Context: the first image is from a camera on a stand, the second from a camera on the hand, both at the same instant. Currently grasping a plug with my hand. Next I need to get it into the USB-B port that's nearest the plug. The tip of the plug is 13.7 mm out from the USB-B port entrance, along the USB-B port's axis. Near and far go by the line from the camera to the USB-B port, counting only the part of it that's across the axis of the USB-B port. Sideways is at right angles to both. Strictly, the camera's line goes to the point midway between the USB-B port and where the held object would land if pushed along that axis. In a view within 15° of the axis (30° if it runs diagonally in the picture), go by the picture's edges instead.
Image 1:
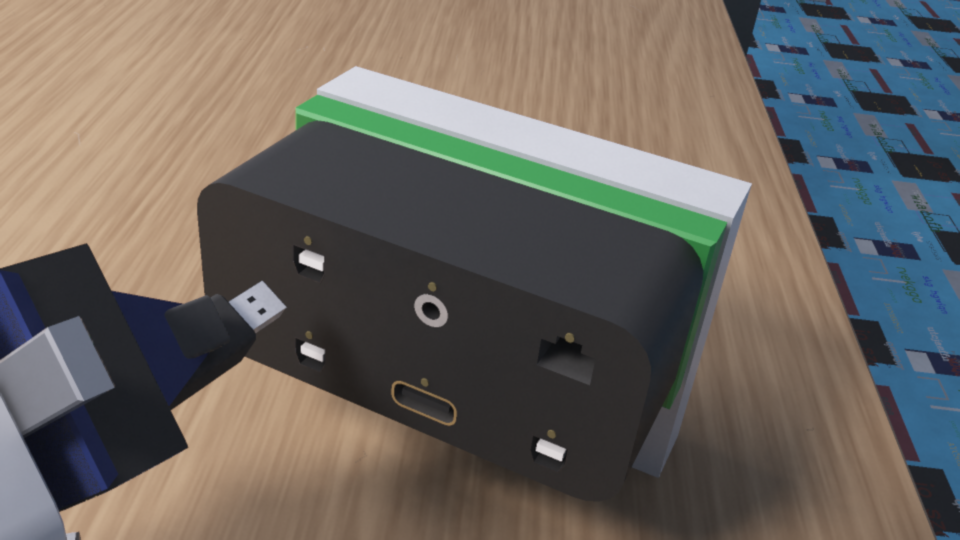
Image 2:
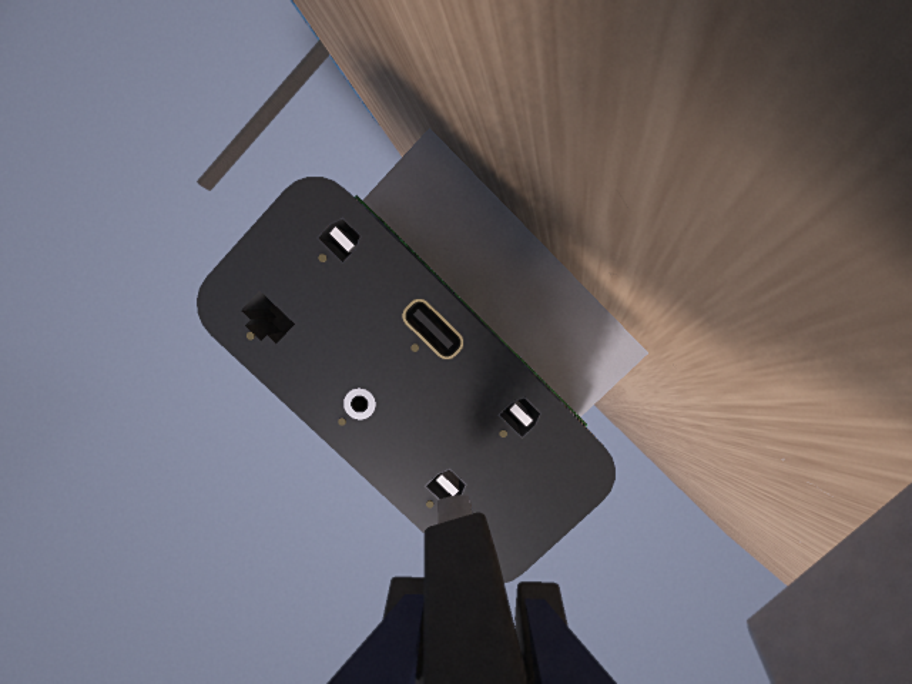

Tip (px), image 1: (269, 301)
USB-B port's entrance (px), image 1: (308, 264)
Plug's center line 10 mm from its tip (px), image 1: (237, 323)
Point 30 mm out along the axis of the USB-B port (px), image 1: (226, 332)
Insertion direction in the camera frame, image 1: [0.44, -0.48, 0.76]
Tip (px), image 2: (456, 509)
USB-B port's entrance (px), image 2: (447, 487)
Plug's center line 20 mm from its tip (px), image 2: (464, 573)
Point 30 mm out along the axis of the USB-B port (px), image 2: (441, 557)
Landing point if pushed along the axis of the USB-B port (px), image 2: (457, 483)
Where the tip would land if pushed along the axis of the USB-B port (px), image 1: (305, 272)
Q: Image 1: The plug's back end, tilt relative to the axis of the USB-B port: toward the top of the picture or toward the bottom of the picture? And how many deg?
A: 5 degrees up
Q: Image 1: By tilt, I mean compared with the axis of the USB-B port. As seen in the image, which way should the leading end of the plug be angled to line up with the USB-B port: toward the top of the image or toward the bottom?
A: top
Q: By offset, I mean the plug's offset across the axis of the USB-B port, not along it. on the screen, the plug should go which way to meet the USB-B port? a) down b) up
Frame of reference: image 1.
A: b
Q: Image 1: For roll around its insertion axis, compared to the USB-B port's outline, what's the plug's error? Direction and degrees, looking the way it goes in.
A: Clockwise 29°
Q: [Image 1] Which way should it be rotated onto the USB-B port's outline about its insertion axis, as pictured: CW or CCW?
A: CCW
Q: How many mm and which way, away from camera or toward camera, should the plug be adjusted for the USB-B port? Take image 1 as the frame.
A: 3 mm toward the camera.
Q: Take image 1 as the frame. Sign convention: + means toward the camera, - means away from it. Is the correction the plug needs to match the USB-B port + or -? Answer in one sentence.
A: The correction is +.
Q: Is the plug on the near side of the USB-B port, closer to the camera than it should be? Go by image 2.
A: Yes
